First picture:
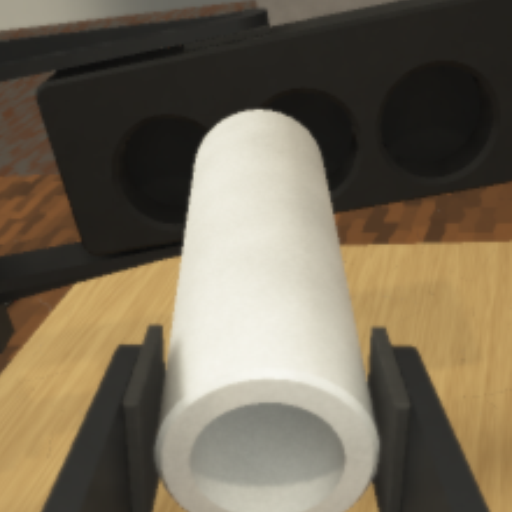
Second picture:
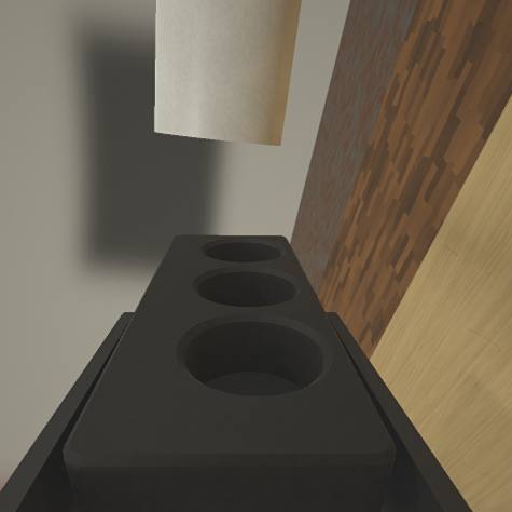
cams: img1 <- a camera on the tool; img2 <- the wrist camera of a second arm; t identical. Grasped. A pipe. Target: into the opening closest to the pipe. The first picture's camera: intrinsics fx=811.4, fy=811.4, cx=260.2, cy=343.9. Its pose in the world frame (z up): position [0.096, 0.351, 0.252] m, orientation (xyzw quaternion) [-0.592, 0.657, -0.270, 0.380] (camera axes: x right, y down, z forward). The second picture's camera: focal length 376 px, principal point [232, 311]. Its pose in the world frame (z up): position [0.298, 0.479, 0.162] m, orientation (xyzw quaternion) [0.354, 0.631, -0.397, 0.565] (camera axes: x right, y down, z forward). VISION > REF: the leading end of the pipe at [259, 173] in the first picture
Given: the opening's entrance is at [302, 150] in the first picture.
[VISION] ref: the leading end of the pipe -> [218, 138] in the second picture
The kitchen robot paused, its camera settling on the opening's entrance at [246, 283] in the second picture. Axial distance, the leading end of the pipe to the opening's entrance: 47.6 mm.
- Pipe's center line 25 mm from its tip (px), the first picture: [260, 213]
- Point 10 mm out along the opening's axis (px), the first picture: [303, 159]
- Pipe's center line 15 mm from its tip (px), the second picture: [223, 74]
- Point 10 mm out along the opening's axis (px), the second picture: [247, 256]
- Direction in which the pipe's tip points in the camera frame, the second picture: [-0.10, 0.90, 0.43]
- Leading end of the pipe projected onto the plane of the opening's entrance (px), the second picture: [220, 296]
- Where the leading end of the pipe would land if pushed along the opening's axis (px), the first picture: [260, 128]

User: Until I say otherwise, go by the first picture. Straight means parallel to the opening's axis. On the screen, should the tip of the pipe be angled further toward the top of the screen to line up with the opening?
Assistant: No

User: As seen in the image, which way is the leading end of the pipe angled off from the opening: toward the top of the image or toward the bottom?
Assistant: top

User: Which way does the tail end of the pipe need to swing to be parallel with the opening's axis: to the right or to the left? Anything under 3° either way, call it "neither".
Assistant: neither

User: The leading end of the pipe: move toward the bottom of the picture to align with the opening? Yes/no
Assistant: Yes

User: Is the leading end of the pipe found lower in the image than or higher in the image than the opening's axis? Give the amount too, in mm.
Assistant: Higher, 6.8 mm

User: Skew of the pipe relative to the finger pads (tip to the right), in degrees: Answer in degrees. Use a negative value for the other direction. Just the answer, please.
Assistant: -1

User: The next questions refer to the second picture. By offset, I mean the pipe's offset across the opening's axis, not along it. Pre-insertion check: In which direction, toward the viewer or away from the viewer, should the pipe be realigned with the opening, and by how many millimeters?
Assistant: Away from the viewer, 12.0 mm

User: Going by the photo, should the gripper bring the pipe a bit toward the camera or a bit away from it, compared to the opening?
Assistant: A bit away from the camera, 12.0 mm.

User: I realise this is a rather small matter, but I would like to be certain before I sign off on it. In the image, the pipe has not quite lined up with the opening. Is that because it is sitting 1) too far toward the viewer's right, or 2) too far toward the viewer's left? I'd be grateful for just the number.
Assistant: 2

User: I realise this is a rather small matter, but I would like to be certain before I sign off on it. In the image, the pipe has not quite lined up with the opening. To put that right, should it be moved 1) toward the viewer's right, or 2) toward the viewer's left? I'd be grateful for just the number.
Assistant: 1
